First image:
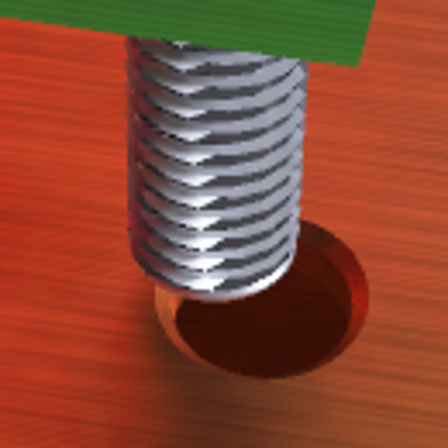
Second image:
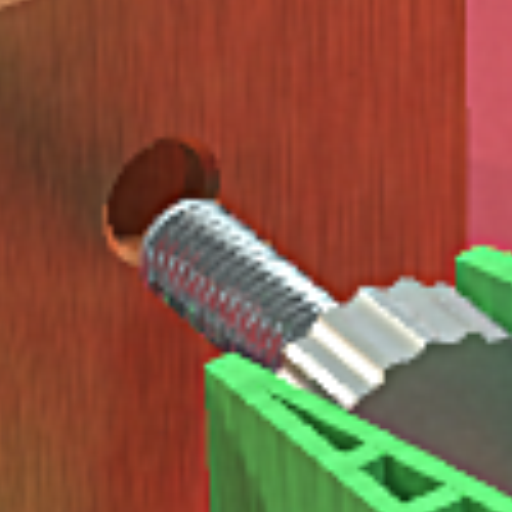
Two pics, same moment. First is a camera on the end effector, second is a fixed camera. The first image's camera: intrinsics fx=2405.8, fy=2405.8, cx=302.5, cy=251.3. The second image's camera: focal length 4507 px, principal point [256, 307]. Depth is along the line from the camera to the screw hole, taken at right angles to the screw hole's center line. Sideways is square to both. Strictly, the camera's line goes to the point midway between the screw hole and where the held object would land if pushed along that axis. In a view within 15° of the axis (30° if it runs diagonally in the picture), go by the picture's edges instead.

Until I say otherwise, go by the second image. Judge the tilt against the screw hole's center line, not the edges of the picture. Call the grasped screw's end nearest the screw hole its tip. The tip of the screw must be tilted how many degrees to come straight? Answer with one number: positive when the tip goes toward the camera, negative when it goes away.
+4°

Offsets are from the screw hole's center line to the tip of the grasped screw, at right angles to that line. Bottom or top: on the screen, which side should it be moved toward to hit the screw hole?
top

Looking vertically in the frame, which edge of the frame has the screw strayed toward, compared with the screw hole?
The bottom edge

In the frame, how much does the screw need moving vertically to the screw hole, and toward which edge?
2 mm, toward the top edge

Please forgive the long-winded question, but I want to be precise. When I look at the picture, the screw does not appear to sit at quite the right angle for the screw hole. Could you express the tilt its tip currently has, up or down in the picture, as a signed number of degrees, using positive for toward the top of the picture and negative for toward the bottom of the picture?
+4°

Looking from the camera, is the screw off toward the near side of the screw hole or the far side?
Far side
